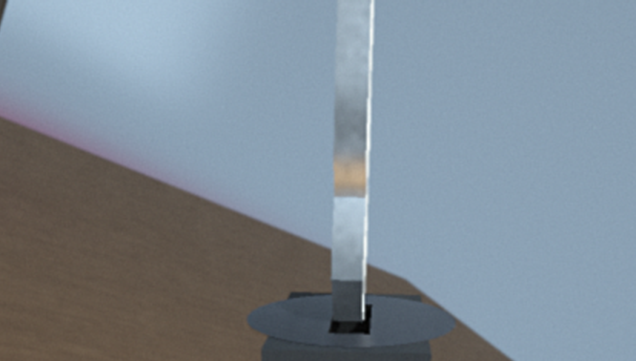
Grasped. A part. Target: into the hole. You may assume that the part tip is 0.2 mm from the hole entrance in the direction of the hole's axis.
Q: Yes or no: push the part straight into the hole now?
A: Yes. It's lined up and straight, so guide it straight in.
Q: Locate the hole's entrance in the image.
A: (351, 318)
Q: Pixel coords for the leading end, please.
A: (348, 316)
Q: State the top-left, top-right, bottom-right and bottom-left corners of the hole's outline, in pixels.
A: (335, 303), (372, 304), (370, 335), (327, 334)
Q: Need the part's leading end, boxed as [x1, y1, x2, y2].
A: [332, 312, 363, 321]
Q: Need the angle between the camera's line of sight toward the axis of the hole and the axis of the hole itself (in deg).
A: 76
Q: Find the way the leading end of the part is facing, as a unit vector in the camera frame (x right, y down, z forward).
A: [-0.03, 0.95, 0.31]
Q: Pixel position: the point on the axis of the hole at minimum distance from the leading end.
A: (351, 316)
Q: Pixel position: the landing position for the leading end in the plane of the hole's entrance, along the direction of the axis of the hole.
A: (348, 319)
